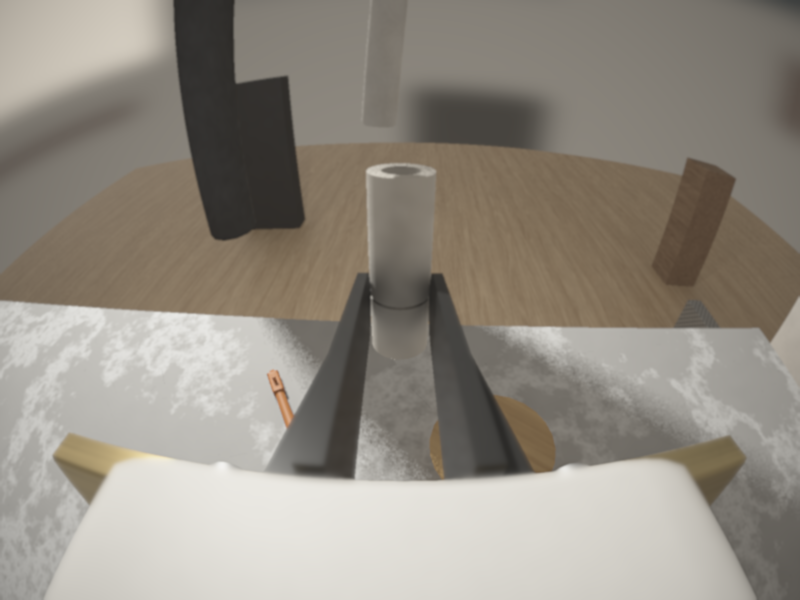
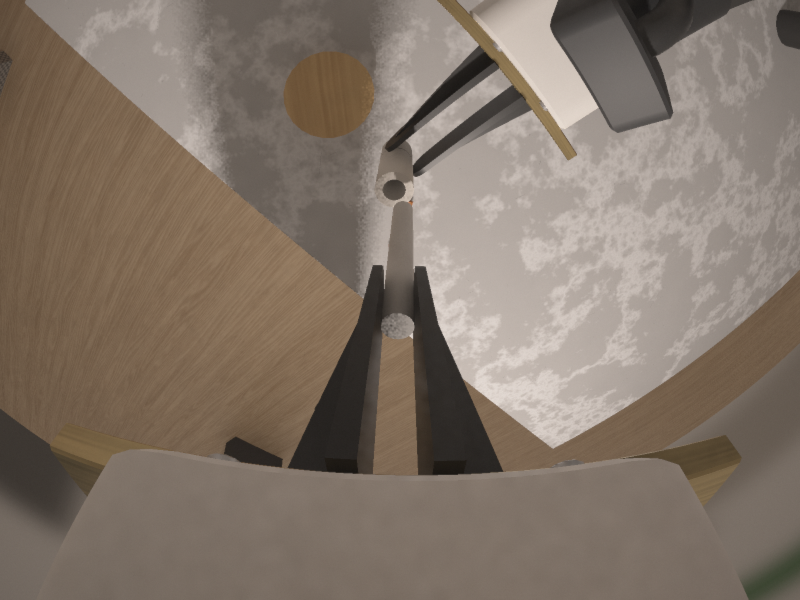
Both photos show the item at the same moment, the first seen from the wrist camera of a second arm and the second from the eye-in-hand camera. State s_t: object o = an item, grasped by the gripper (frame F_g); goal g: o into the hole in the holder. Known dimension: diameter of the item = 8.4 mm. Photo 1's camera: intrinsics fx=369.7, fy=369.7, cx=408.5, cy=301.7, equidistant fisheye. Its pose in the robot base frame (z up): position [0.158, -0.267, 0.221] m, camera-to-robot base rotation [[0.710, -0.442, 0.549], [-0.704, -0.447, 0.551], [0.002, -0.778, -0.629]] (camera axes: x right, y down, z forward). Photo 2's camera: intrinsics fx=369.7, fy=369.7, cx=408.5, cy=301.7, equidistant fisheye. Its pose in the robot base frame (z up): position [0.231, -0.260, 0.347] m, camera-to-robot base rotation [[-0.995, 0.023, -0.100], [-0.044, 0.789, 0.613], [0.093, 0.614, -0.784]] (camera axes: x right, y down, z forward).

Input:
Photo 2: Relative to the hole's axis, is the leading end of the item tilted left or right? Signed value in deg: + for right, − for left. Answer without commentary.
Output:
1

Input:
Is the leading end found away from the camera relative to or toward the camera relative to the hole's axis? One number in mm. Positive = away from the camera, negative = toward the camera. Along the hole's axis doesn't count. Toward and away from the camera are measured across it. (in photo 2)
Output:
3.7

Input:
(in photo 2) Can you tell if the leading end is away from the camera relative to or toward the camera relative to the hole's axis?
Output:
away
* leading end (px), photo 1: x=378, y=124
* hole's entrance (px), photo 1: x=401, y=170
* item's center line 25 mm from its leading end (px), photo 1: x=386, y=24
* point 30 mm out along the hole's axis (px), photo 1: x=403, y=51
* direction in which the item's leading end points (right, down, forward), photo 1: [-0.09, 0.81, 0.59]
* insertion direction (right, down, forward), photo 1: [-0.02, 0.84, 0.55]
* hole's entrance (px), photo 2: x=394, y=190
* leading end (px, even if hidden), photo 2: x=403, y=209
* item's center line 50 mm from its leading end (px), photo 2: x=400, y=270
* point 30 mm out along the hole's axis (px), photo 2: x=392, y=222
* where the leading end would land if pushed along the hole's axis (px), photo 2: x=403, y=197
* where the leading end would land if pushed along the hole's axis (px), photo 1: x=378, y=170

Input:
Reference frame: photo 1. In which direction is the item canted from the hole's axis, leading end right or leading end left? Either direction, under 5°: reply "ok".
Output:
ok
